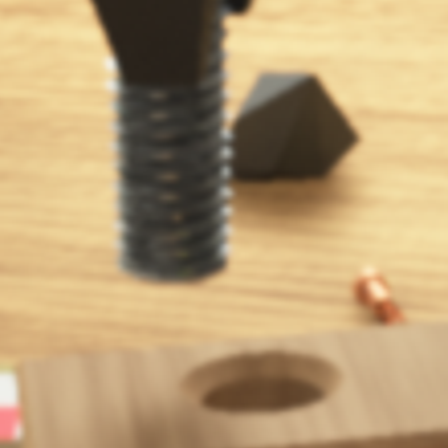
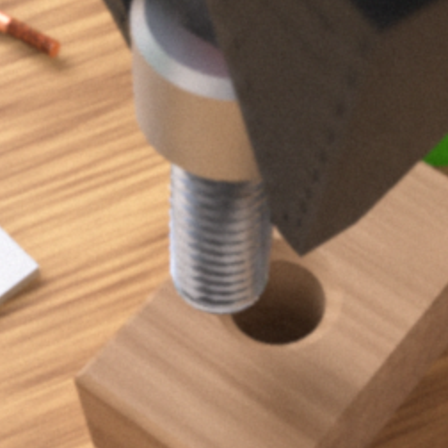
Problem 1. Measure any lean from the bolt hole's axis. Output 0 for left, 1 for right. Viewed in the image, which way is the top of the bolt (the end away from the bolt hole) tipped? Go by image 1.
1
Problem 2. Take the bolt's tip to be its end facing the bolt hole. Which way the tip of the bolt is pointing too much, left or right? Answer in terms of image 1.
It points too much to the left.
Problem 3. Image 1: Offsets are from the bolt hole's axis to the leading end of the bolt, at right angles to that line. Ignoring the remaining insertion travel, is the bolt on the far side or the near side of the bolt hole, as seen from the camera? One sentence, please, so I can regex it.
It is on the far side.
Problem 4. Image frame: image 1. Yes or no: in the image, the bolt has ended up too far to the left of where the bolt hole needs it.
Yes
